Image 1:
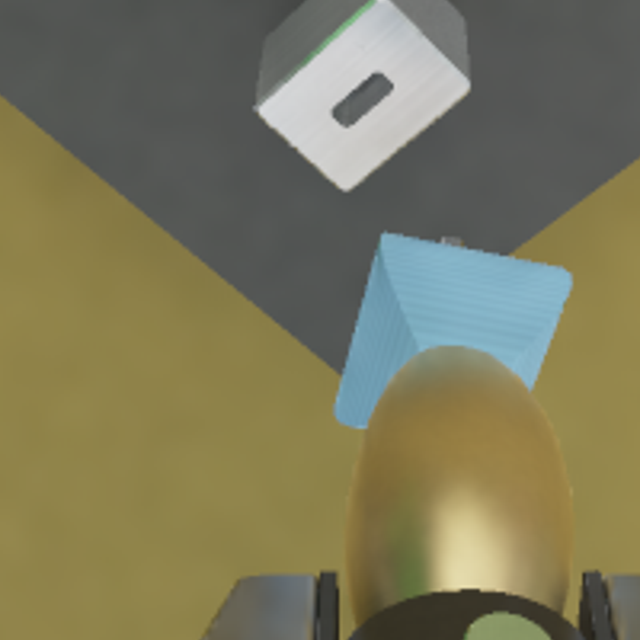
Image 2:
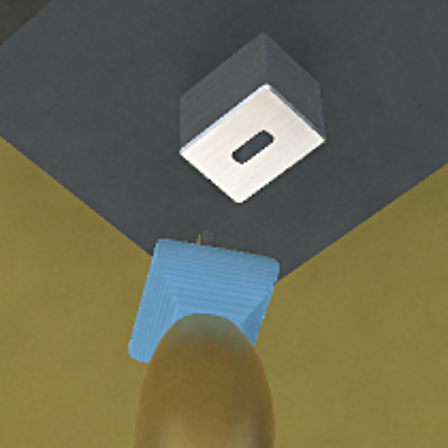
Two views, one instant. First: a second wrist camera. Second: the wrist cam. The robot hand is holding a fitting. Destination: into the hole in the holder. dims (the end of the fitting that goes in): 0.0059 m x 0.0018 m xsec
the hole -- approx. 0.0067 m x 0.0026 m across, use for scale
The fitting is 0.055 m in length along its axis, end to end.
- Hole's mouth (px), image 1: (361, 100)
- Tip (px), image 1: (444, 264)
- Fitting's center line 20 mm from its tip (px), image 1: (451, 419)
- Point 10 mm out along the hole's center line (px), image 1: (360, 153)
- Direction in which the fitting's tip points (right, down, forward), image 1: [0.00, -0.68, 0.74]
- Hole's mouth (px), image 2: (252, 147)
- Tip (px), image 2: (202, 248)
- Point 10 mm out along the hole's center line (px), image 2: (255, 190)
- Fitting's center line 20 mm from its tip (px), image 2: (202, 360)
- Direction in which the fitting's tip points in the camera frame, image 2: [-0.01, -0.59, 0.81]
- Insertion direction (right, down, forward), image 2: [-0.01, -0.59, 0.81]
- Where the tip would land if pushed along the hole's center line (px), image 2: (201, 136)
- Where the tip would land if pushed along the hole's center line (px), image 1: (437, 118)
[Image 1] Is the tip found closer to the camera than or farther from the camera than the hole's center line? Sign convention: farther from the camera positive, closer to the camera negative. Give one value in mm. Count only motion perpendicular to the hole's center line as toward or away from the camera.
2
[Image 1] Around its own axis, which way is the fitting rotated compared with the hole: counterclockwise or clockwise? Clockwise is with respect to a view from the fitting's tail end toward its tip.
Counterclockwise
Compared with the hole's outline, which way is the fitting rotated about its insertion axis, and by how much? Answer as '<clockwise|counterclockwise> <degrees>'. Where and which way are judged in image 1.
counterclockwise 34
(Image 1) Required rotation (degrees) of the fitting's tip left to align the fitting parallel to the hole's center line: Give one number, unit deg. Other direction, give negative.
0
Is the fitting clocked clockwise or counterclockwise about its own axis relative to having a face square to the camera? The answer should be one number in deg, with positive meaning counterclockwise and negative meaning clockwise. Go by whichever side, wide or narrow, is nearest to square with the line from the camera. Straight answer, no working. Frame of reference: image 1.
-17
